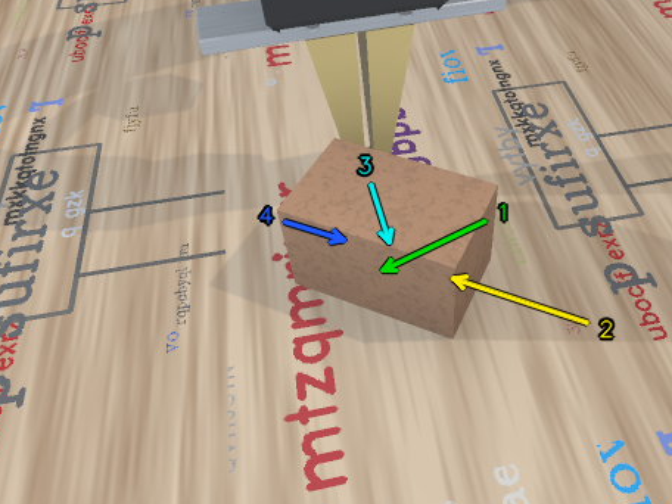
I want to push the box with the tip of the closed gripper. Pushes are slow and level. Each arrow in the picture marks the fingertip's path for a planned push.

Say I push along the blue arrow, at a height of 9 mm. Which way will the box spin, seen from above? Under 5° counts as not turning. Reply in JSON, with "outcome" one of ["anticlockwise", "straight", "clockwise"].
{"outcome": "straight"}
